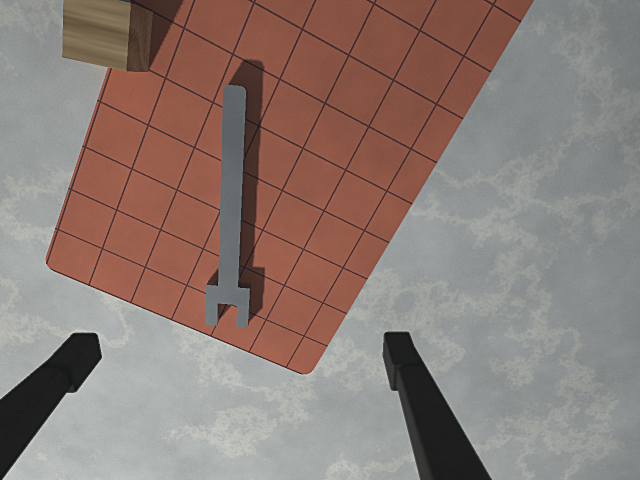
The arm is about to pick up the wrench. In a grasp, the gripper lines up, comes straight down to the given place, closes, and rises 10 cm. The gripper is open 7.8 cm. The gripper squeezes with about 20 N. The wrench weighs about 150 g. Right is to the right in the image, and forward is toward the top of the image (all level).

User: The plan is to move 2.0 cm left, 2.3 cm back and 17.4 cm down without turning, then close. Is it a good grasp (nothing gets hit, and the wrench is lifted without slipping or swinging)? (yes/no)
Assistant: yes

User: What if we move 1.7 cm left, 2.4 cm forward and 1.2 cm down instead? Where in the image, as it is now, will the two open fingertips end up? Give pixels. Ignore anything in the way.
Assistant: (43, 247) and (319, 247)

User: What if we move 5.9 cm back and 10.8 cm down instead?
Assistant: (207, 328) and (349, 328)

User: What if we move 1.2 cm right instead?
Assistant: (145, 345) and (426, 344)

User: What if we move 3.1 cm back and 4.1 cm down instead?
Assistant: (161, 354) and (364, 353)

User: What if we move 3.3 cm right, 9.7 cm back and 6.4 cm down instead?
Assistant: (261, 443) and (422, 442)

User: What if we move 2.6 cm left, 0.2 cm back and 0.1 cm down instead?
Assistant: (9, 351) and (288, 350)

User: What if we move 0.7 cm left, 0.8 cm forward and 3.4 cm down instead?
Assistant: (119, 268) and (348, 268)
